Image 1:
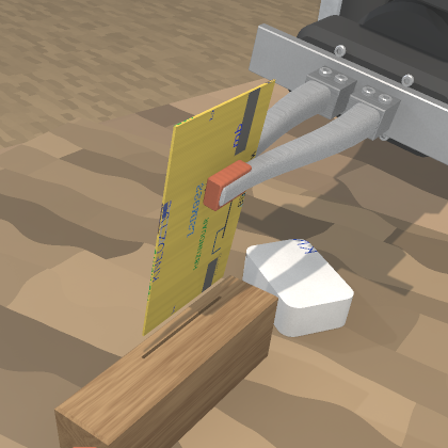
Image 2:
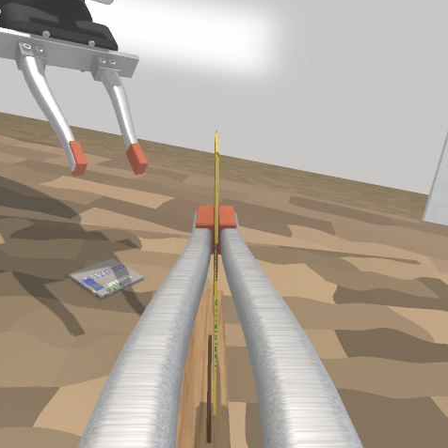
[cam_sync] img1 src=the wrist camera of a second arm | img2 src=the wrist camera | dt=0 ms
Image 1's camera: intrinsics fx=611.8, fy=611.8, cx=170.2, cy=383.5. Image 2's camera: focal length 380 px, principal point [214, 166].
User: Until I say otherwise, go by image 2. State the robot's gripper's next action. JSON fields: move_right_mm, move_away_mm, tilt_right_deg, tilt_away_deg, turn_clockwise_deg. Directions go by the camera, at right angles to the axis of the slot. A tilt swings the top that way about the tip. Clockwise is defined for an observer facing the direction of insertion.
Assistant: {"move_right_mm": -0.2, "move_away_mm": 0.1, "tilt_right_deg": 8, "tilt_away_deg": 1, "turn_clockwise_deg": 0}
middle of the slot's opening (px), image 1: [183, 325]
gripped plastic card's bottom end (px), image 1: [184, 304]
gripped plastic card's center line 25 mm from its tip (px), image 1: [195, 256]
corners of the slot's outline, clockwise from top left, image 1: [142, 356], [218, 296], [221, 298], [145, 357]
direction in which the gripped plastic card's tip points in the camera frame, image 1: [-0.14, 0.64, 0.76]
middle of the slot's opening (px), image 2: [209, 379]
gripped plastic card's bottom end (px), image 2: [214, 356]
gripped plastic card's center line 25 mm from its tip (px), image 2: [214, 299]
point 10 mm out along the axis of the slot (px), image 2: [213, 358]
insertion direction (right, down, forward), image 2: [-0.15, 0.96, 0.22]
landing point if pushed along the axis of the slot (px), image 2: [210, 379]
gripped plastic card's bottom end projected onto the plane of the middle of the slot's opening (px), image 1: [183, 325]
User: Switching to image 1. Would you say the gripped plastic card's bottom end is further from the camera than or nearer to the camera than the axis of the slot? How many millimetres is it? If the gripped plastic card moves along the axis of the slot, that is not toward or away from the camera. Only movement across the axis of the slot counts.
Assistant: 0 mm
